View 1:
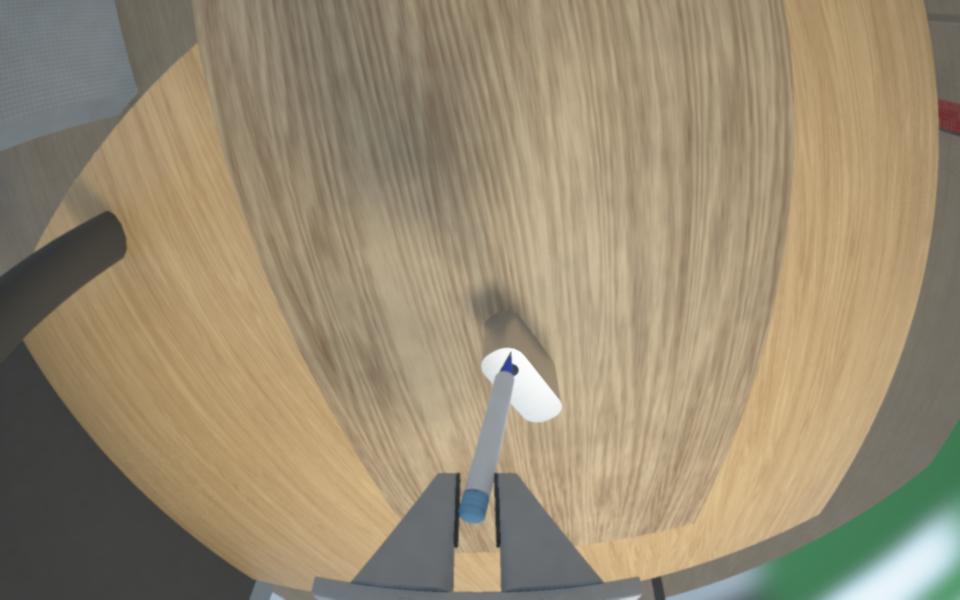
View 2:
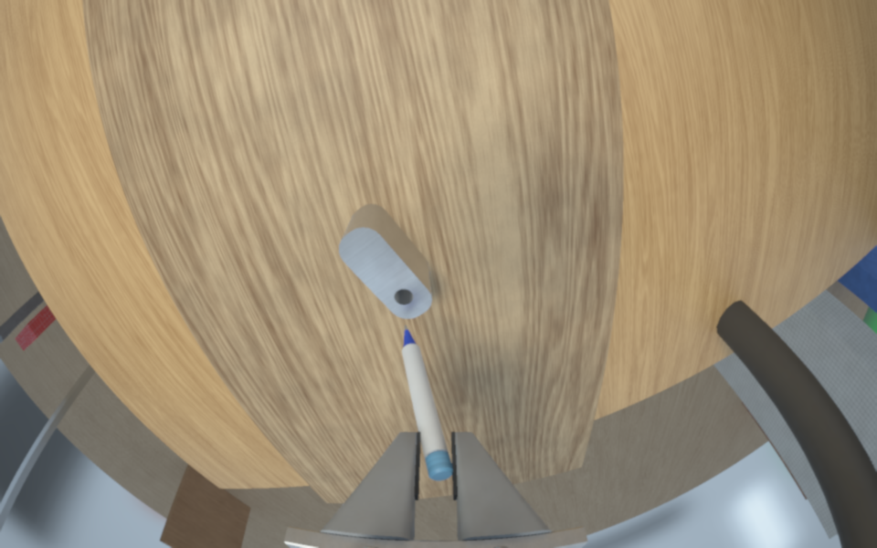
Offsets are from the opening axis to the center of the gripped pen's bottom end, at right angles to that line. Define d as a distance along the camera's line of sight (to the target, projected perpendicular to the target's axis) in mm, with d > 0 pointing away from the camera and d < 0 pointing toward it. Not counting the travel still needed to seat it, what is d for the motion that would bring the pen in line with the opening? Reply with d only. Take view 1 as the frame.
15.7

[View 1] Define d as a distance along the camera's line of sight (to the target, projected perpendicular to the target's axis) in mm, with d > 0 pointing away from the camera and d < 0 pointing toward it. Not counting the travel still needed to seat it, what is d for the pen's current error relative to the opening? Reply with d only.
-15.7

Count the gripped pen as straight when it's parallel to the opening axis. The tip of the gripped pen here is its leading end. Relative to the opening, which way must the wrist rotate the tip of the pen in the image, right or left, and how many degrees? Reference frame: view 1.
Left, 8 degrees

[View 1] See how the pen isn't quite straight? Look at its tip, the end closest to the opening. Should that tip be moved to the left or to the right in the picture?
Left

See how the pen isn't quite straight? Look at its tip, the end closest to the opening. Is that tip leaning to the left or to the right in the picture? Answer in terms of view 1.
Right

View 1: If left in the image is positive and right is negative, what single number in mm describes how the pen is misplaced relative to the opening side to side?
-0.8 mm

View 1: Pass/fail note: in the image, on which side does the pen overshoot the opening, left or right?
Right
